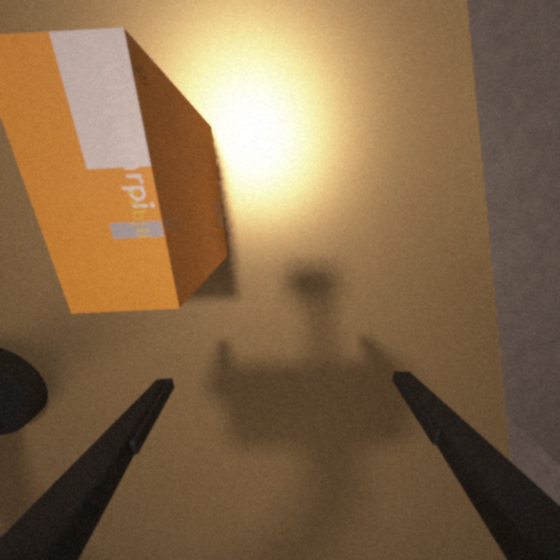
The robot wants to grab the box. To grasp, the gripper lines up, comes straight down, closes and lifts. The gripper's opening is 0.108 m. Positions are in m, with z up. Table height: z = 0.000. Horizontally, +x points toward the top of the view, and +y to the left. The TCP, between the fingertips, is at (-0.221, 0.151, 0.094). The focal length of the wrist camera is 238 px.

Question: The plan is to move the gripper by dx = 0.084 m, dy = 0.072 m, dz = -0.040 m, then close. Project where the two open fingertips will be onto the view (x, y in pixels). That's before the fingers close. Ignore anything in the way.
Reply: (48, 203) and (248, 197)

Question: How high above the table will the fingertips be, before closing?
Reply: 0.054 m

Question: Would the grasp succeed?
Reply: Yes.

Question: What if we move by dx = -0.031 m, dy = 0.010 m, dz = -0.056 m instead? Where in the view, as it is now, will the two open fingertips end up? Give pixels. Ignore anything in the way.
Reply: (196, 362) and (339, 357)

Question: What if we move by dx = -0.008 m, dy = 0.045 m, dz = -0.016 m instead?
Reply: (107, 373) and (297, 367)
